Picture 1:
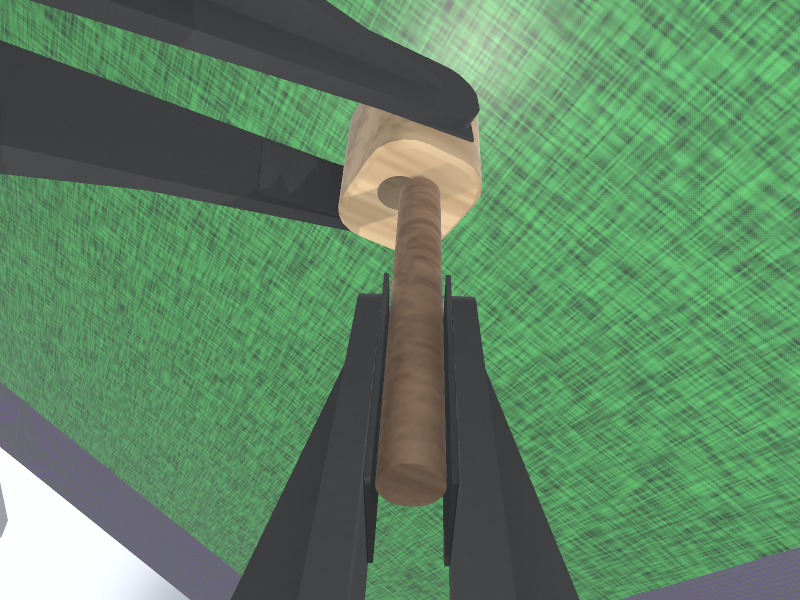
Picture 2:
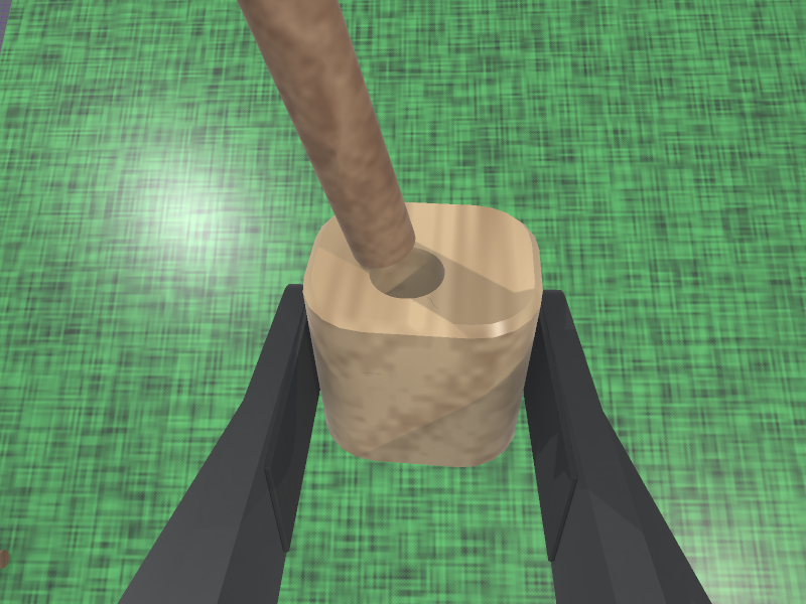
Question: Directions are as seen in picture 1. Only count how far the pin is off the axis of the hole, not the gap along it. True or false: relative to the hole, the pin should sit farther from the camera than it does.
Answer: True

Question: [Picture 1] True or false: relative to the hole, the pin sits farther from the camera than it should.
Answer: False

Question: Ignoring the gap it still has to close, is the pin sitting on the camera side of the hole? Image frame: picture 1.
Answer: Yes

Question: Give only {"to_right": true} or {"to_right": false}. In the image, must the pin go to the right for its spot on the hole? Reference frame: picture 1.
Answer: {"to_right": false}

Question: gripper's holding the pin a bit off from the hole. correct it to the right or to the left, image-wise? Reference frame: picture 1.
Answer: to the left

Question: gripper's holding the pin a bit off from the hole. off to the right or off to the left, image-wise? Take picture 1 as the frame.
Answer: to the right

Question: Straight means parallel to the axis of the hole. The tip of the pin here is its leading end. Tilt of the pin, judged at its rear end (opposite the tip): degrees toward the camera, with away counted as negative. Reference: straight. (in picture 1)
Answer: 14°

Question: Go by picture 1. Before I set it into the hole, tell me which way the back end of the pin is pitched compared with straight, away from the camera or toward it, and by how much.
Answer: Toward the camera by 14°

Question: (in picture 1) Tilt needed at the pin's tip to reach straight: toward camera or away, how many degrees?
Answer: Toward, 14°
